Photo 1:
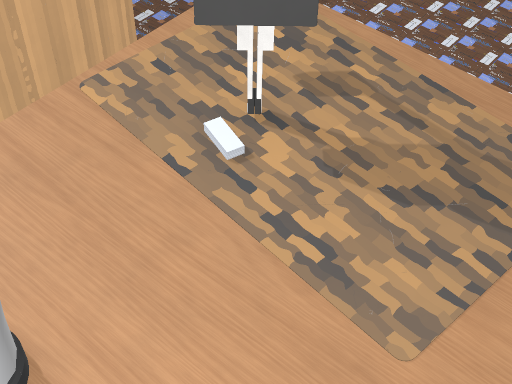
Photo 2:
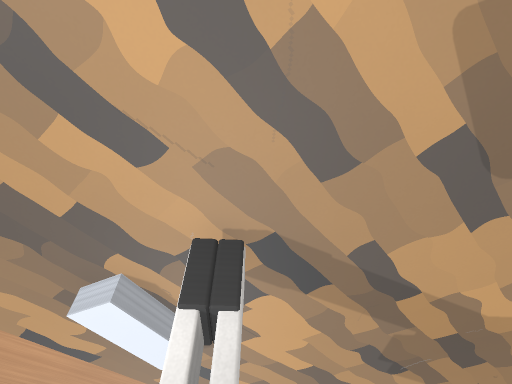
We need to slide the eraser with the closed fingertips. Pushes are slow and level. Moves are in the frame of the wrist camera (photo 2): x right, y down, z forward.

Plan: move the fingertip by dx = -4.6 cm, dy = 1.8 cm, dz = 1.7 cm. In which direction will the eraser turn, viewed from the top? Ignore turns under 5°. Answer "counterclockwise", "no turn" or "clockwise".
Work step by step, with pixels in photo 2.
The push goes from (219, 260) to (100, 300).
In photo 2, it goes mostly left.
The center of mass is at (143, 326). Projected to the push's height, it's at (142, 330).
The push's line passes above the center of mass.
Pushing left, above the center of mass, turns it counterclockwise.
Answer: counterclockwise

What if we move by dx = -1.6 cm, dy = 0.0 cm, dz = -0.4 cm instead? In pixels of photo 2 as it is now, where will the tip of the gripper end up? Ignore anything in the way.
(165, 263)

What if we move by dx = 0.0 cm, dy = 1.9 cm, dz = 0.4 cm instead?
(220, 316)

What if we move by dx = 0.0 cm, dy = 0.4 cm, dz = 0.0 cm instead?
(219, 272)

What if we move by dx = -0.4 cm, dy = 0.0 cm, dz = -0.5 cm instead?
(204, 264)
